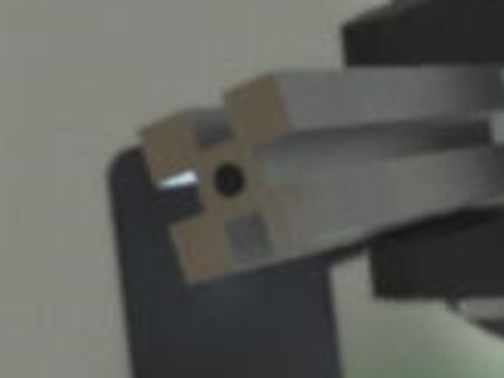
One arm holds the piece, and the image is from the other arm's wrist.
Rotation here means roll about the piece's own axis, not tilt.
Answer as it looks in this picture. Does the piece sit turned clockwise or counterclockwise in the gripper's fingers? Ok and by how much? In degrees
13.5 degrees counterclockwise
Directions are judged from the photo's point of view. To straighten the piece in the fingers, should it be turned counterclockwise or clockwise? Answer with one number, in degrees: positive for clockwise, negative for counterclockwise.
13.5
